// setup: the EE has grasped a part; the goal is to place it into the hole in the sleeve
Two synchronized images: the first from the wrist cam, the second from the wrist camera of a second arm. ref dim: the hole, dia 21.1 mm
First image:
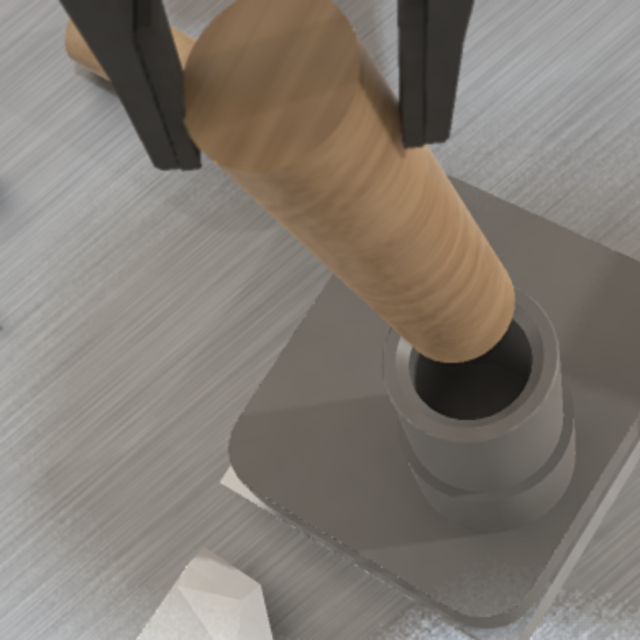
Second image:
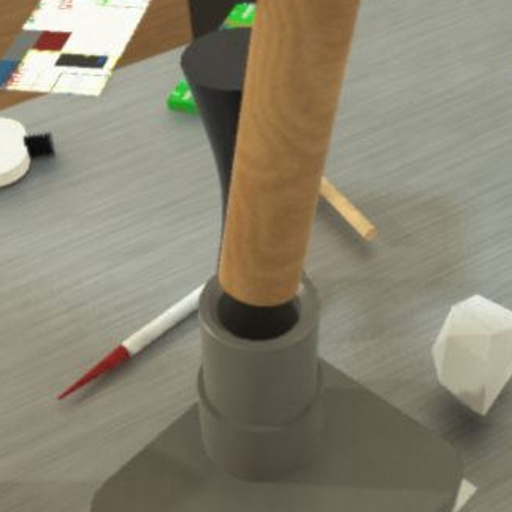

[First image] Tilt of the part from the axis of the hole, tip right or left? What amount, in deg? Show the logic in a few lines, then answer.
Tip at (455,304)
50 mm back along its center line: (363,194)
If it were straight, that would be at (413,137)
The difference has a component of 62.0 px left
At about 8.22 px/mm, that's 62.0 / 8.22 = 7.5 mm
Its rear end leans asin(7.5 / 50) = 9° that way, so its tip points right
Answer: Right, 9 deg
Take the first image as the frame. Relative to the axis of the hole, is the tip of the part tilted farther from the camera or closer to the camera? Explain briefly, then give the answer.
Tip at (455,304)
50 mm back along its center line: (363,194)
If it were straight, that would be at (413,137)
The difference has a component of 36.9 px closer to the camera
At about 7.1 px/mm, that's 36.9 / 7.1 = 5.2 mm
Its rear end leans asin(5.2 / 50) = 6° that way, so its tip points farther from the camera
Answer: Farther
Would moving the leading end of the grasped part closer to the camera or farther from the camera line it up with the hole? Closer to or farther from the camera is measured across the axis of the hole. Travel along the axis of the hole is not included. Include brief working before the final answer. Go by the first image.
The first image: tip at (455,304), hole at (468,357)
The second image: tip at (259,278), hole at (259,302)
Let g be the gap along the axis, d the offset away from the first image's camera, and s the offset to the right in the first image
s ≈ 0.0 mm
In the first image it looks 8.8 mm out along the axis: 0.38 g + 0.92 d = 8.8
In the second image it looks 5.6 mm out along the axis: 0.67 g - 0.74 d - 0.02 s = 5.6
Solving: g = 13.0 mm, d = 4.2 mm
Answer: Closer
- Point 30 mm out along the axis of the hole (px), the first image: (449,282)
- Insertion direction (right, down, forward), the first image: [0.23, 0.28, 0.93]
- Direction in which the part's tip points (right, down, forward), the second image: [-0.17, 0.70, 0.69]
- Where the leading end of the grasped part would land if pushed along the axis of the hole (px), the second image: (259,315)
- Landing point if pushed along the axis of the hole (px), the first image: (463,335)
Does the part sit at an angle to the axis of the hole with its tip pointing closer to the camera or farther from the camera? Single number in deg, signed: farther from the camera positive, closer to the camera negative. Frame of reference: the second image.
-6
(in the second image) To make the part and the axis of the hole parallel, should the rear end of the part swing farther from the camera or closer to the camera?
Closer
